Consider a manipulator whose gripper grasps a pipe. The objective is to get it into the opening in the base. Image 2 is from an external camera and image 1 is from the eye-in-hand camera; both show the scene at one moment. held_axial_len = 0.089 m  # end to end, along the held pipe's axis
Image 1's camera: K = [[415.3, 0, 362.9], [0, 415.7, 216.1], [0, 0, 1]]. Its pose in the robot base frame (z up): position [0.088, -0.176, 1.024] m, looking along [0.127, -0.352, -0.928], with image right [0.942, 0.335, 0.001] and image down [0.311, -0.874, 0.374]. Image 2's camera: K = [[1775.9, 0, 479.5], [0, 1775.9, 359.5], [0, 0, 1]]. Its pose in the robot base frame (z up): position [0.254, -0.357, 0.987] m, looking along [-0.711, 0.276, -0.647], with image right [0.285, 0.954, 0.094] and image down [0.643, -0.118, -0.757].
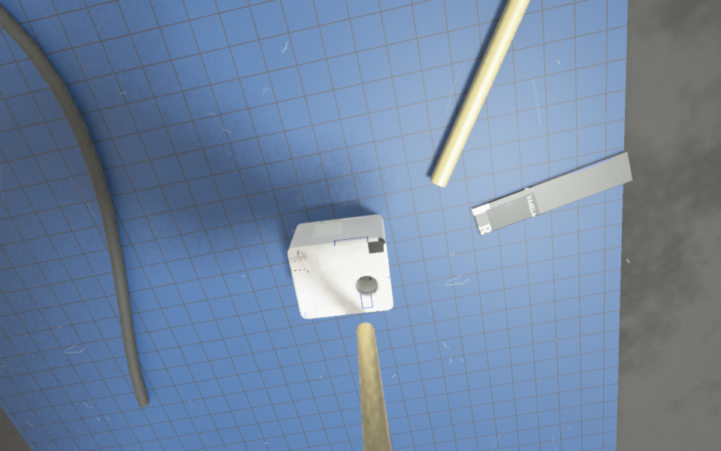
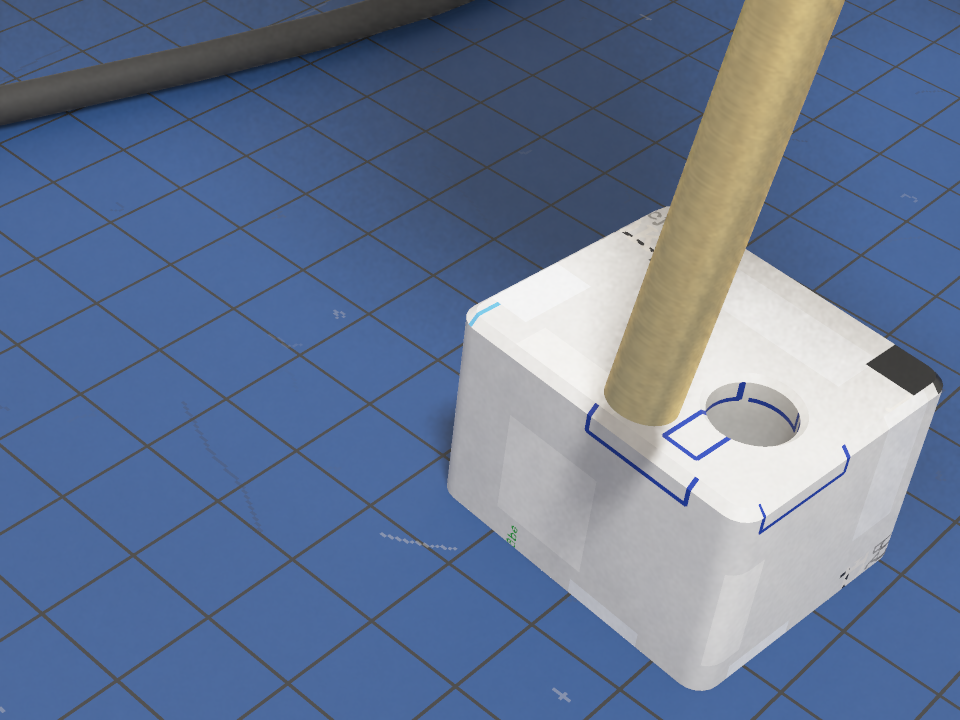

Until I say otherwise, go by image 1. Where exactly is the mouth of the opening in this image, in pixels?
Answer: (366, 286)
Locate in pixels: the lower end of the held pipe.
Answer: (365, 330)
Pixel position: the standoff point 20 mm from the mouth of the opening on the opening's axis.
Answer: (367, 311)
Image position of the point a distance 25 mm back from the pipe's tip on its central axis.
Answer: (368, 361)
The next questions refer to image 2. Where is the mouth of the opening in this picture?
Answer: (754, 408)
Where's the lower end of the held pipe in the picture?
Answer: (642, 399)
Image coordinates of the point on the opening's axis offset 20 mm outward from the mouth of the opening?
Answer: (790, 269)
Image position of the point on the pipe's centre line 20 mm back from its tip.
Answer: (700, 246)
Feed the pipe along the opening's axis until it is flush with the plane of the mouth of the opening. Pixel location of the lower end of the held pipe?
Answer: (629, 462)
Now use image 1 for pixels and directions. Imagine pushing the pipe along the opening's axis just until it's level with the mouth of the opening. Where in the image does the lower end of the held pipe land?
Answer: (365, 319)
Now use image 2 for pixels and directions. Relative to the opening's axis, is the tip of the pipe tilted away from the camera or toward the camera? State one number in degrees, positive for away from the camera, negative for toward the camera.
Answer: -5
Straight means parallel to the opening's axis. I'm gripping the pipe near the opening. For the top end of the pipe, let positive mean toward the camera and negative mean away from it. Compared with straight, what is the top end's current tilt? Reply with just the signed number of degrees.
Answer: -5
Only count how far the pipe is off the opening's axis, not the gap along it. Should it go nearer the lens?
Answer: No
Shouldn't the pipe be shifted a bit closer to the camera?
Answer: No
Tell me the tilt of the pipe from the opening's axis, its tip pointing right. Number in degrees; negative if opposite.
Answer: -7
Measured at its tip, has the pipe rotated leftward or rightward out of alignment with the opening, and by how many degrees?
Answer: Leftward, 7°
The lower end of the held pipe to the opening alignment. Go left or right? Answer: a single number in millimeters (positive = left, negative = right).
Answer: -12.0
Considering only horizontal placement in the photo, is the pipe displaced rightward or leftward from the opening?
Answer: It's displaced leftward.
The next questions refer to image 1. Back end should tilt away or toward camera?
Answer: away
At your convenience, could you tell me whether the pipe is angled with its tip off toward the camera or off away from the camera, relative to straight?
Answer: Away
